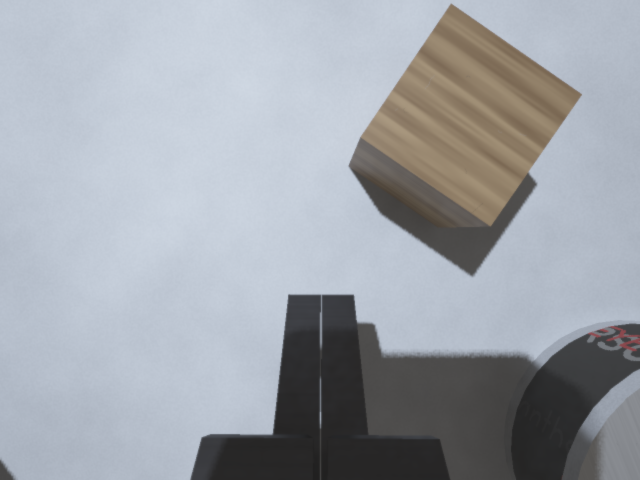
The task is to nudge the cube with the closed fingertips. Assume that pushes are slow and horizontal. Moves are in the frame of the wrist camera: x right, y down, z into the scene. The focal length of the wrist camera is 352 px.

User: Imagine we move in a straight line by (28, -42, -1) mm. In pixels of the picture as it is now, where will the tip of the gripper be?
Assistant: (423, 170)

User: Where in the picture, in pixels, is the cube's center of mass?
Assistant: (443, 136)

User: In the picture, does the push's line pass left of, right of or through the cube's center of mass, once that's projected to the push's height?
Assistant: Through it

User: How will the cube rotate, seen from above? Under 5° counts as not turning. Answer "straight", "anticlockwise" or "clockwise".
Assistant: straight

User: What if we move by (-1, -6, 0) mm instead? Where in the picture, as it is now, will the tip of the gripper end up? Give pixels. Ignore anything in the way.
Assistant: (317, 301)

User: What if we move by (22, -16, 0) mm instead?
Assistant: (402, 263)

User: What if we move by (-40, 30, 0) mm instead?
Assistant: (178, 430)

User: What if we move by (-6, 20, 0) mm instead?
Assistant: (298, 392)
